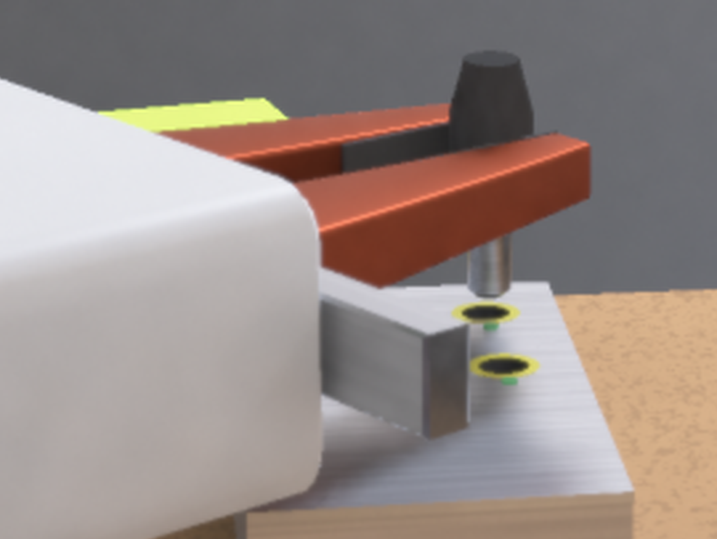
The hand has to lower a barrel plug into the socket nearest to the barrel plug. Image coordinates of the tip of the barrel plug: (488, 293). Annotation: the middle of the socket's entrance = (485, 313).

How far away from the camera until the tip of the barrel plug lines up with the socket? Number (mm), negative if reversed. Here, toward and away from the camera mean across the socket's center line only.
1
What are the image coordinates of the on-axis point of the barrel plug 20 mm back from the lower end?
(490, 143)
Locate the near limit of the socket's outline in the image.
(485, 320)
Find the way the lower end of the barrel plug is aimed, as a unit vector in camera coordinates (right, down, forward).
[-0.06, 0.95, 0.31]
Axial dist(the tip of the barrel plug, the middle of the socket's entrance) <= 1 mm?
no
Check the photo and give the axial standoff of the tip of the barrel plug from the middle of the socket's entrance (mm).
3
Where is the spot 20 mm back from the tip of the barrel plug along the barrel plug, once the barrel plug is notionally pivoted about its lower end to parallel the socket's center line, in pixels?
(489, 141)
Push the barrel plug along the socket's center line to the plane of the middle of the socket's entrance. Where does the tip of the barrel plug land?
(488, 316)
